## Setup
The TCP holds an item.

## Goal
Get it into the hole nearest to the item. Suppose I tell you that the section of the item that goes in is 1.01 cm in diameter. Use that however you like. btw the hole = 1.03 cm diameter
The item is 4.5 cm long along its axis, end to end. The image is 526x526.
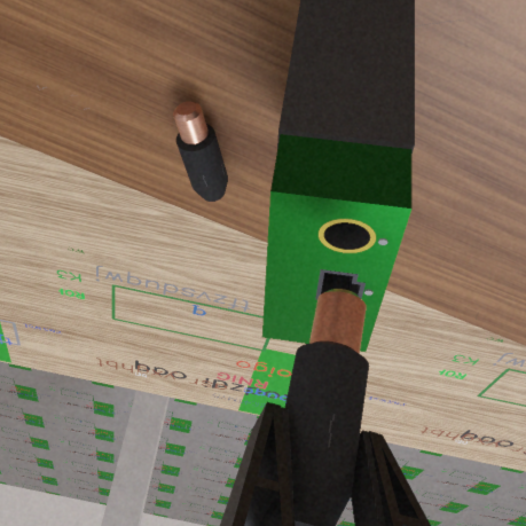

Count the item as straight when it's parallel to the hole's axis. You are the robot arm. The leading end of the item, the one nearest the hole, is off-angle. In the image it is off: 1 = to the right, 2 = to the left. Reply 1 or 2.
1
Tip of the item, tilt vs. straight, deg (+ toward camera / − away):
3°
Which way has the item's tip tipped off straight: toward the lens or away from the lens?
Toward the lens, by 3°.
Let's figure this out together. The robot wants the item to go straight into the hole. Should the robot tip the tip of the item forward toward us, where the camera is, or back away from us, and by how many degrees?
Back away from us, 3 degrees.
